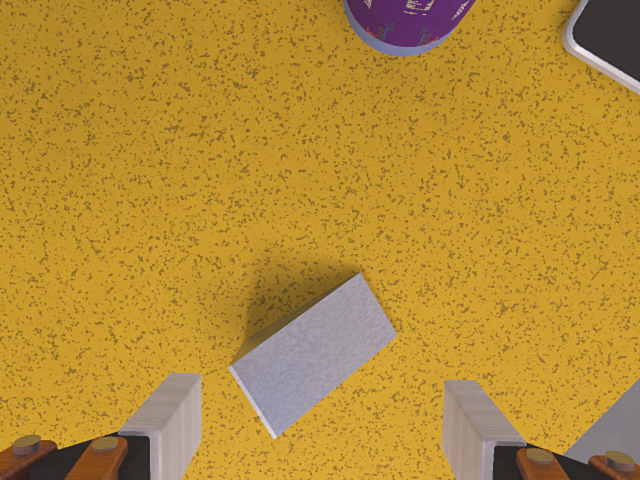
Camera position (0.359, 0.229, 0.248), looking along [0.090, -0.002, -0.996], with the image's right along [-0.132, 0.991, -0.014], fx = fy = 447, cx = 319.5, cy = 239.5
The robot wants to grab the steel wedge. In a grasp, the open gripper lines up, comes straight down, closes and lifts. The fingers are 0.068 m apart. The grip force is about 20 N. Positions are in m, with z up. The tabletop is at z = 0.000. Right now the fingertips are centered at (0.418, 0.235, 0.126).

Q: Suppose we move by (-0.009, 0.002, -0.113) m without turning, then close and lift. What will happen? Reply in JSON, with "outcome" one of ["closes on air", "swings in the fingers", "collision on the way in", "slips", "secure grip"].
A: {"outcome": "slips"}

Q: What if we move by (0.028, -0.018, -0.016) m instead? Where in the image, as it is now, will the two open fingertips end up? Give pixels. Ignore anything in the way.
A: (152, 458) and (361, 464)

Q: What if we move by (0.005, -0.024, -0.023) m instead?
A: (147, 381) and (349, 387)
